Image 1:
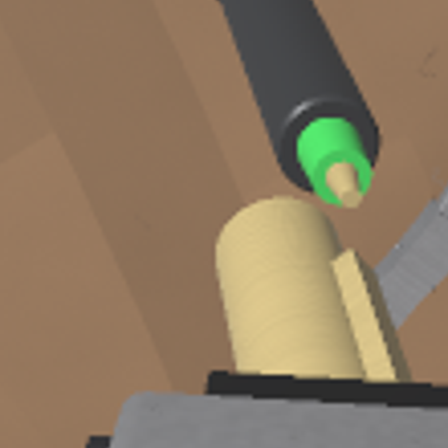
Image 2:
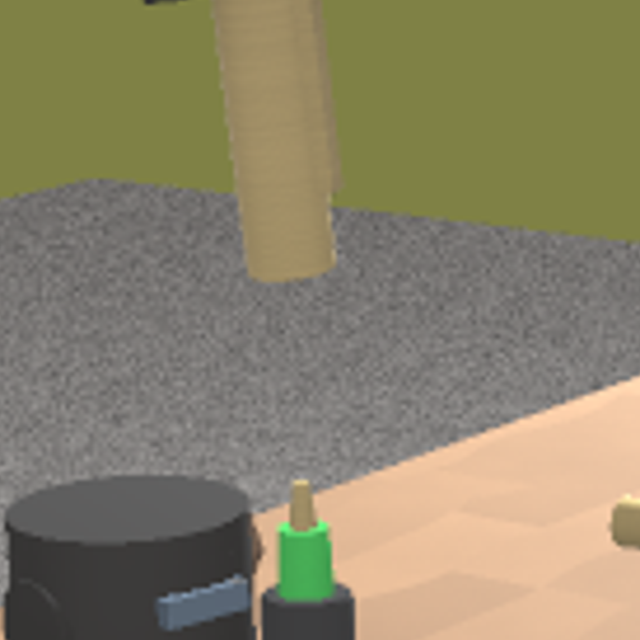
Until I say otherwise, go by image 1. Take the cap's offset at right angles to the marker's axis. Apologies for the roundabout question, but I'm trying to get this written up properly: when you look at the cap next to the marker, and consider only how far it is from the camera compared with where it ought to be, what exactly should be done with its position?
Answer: Move it farther from the camera
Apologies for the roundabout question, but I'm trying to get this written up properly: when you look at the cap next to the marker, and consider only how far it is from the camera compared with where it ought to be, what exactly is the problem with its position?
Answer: It's too close to the camera
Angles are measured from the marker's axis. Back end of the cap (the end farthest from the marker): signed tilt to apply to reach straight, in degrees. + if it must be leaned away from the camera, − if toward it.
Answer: -5°
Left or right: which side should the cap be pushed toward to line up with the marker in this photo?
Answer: right
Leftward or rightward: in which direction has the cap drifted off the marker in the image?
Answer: Leftward
